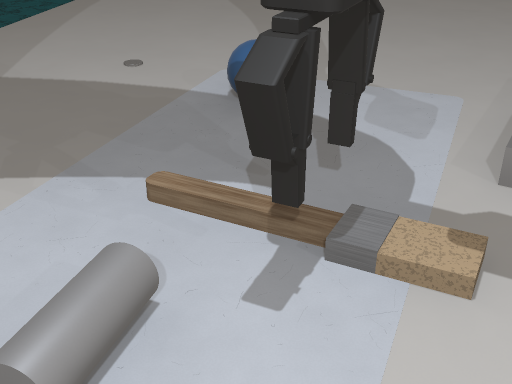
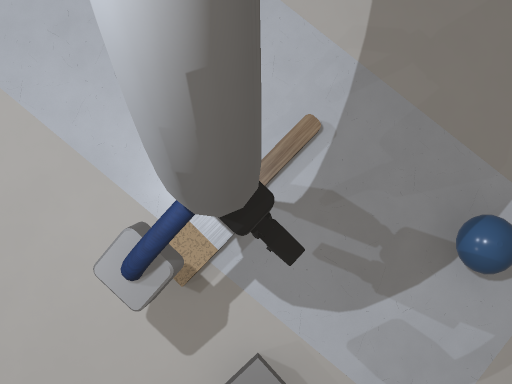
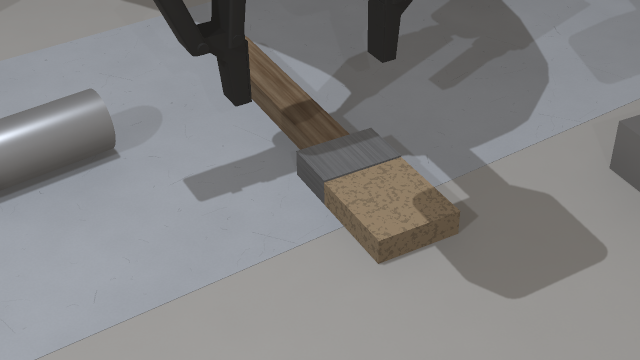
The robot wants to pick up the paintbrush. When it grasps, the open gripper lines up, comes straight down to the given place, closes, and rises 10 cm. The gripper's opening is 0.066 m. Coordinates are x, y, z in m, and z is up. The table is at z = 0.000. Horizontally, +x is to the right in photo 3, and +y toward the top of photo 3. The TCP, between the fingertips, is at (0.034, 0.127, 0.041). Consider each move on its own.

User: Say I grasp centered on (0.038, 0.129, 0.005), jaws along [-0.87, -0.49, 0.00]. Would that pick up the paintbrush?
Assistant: Yes.

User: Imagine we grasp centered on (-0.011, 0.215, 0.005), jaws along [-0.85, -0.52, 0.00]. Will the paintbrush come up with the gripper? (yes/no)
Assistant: yes

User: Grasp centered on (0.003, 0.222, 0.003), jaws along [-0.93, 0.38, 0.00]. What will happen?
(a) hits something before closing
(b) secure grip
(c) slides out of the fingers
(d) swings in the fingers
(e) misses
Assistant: c

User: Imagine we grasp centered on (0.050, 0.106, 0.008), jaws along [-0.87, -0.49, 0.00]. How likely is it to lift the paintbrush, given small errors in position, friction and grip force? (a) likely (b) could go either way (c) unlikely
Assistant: a

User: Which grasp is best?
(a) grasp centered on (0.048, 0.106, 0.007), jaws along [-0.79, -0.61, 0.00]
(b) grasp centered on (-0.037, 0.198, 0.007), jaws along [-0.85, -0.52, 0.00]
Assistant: (a)

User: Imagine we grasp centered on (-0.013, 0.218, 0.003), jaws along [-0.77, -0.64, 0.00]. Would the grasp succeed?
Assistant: Yes

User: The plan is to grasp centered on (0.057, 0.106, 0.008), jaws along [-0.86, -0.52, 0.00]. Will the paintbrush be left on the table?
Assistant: No
